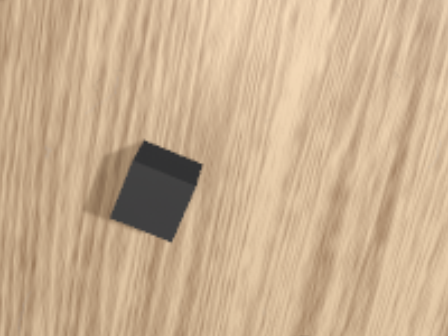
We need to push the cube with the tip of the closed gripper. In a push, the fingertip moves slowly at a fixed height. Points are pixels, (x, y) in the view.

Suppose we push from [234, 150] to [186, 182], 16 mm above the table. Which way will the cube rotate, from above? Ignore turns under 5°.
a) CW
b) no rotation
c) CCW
a
